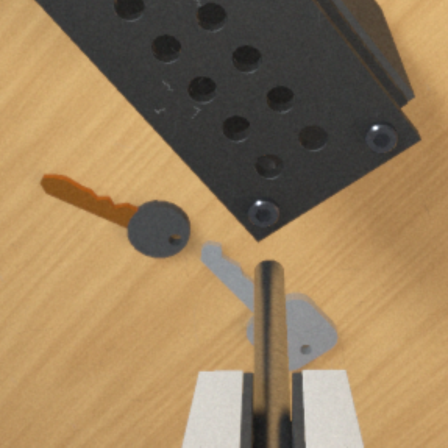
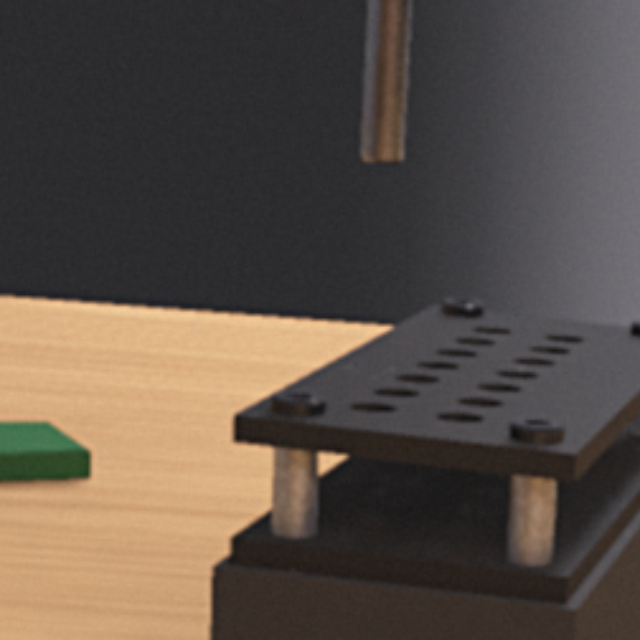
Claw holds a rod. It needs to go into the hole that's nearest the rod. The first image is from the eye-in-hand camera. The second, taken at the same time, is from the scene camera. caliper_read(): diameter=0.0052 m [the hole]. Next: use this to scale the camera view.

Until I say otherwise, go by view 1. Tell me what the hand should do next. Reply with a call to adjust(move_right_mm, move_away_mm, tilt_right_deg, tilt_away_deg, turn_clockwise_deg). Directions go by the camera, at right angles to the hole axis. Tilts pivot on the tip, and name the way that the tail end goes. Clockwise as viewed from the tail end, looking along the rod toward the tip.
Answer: adjust(0.2, -0.1, -1, 0, 0)
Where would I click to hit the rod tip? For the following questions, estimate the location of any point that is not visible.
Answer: (269, 270)
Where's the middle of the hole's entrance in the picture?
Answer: (269, 166)
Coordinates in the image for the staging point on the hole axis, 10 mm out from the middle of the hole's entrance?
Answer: (269, 199)
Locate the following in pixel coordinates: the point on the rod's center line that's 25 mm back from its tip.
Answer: (272, 414)
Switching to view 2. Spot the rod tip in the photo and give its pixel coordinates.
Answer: (381, 160)
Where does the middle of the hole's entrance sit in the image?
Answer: (372, 407)
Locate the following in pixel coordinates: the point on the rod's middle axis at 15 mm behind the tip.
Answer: (389, 20)
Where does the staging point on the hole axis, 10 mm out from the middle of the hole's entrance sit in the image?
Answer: (376, 319)
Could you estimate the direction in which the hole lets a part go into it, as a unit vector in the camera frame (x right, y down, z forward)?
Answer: [-0.10, 0.95, 0.29]
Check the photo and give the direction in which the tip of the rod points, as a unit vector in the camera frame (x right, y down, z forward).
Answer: [-0.11, 0.95, 0.30]
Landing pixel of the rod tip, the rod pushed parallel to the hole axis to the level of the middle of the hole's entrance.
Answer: (370, 407)
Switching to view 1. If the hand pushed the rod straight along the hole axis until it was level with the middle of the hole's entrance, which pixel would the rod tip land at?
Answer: (268, 167)
